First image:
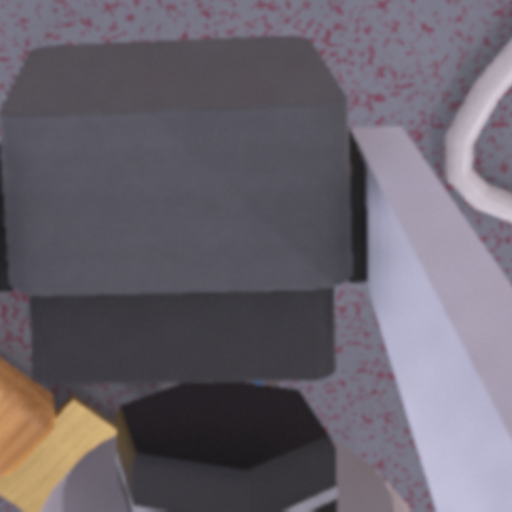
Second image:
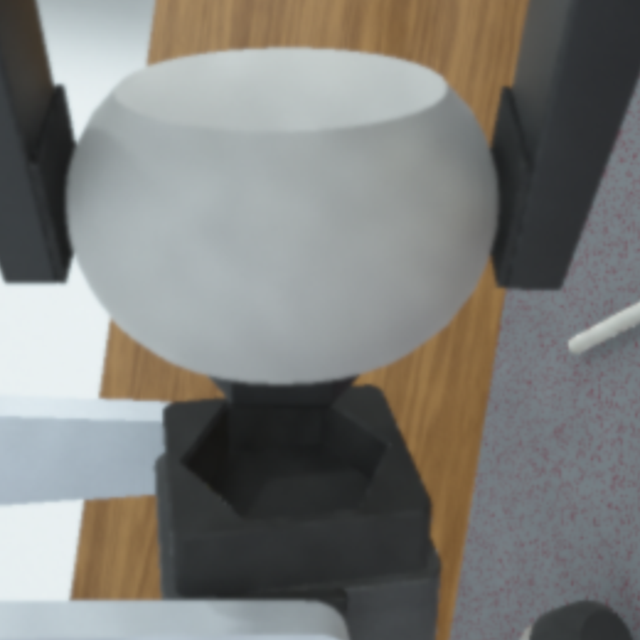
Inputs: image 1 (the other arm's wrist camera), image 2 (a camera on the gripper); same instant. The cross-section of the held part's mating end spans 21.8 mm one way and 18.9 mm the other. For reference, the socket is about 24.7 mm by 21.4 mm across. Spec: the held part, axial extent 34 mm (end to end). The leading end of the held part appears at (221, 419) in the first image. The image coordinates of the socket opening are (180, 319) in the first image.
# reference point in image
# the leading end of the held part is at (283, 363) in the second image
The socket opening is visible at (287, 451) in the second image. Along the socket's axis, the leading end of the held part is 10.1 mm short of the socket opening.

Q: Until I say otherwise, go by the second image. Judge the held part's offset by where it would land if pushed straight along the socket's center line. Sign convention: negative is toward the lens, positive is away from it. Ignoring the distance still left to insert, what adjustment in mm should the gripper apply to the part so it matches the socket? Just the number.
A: -3
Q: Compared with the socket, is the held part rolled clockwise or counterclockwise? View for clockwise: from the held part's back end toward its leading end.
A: Clockwise
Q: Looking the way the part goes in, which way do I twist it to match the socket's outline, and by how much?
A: Counterclockwise, 10°
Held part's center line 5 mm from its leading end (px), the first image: (223, 469)
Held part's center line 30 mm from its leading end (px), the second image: (280, 123)
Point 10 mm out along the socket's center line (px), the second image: (287, 380)
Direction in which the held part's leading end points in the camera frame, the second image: [0.02, 0.91, 0.41]
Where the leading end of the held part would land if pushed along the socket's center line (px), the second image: (284, 433)
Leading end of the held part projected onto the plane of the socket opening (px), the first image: (217, 318)
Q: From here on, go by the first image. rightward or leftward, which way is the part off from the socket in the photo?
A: rightward
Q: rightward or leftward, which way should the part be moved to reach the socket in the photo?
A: leftward
